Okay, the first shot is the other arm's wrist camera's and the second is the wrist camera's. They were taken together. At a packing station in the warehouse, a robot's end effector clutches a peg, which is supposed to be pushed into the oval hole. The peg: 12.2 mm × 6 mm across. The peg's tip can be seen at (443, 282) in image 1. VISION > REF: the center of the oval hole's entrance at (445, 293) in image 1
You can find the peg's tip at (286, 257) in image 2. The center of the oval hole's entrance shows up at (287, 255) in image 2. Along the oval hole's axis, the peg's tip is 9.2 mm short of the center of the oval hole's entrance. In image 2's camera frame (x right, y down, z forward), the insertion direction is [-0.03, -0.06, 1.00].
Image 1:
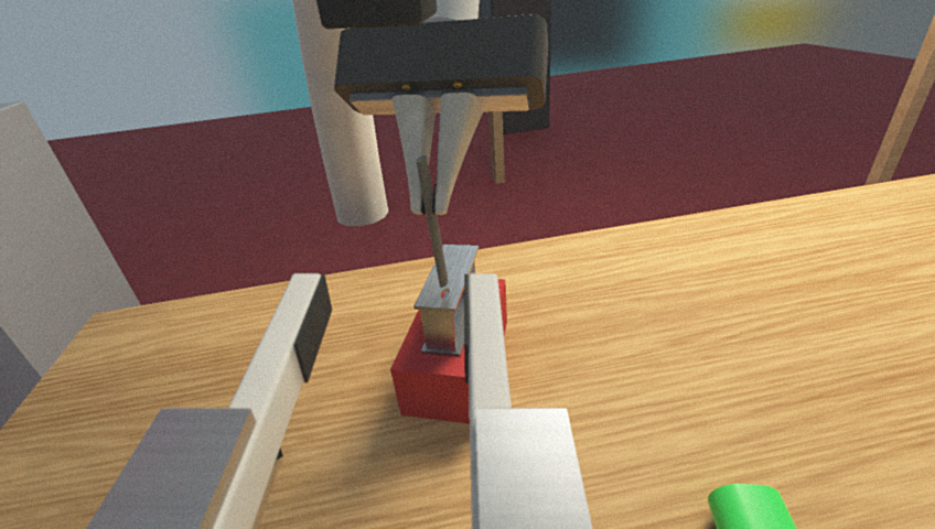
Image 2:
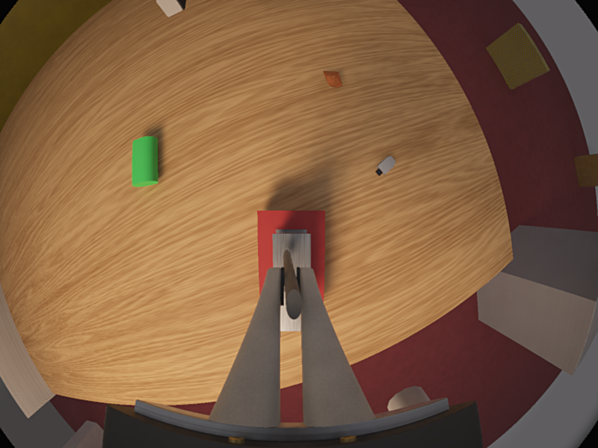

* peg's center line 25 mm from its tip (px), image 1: (438, 253)
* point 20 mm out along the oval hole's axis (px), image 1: (442, 270)
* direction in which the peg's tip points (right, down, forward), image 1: [0.13, 0.83, 0.54]
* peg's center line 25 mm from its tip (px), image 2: (287, 264)
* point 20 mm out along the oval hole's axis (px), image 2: (286, 260)
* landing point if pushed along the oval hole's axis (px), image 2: (287, 255)
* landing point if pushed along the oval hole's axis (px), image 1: (445, 293)
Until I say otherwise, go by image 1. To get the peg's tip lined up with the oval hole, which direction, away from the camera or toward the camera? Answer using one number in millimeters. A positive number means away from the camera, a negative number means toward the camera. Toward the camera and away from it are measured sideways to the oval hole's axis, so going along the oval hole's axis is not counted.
-0.1
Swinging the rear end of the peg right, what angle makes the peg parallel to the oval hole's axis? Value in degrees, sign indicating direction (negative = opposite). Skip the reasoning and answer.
3
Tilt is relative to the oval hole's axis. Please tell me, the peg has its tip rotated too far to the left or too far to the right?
Too far to the right.
